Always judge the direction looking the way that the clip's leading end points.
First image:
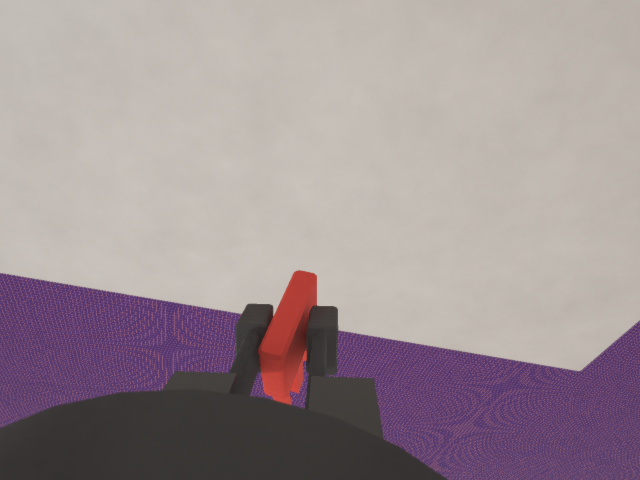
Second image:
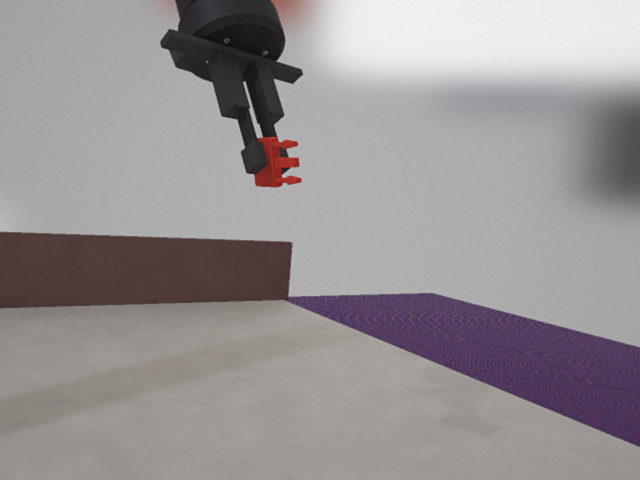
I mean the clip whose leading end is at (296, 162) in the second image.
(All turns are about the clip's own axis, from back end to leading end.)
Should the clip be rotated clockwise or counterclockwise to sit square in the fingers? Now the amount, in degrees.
14° counterclockwise
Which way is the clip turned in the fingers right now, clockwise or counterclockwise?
Clockwise
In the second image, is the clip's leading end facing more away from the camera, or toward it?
Toward
